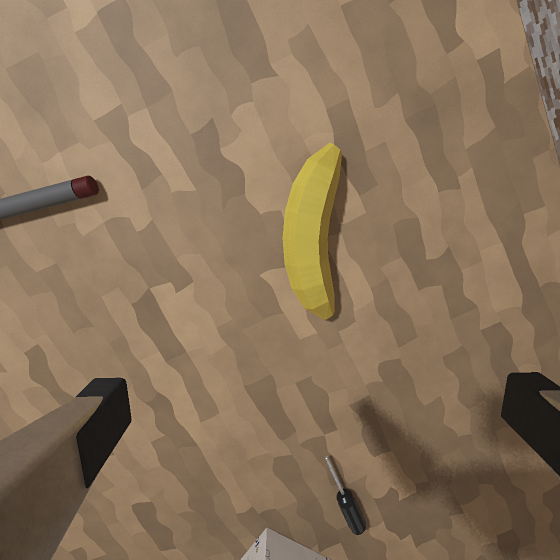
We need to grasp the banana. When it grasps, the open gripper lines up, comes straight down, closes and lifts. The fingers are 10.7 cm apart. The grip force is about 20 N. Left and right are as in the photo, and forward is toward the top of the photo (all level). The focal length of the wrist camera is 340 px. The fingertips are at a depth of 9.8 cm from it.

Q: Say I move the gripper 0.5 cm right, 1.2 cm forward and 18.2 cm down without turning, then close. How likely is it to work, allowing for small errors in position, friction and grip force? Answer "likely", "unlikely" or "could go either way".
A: likely
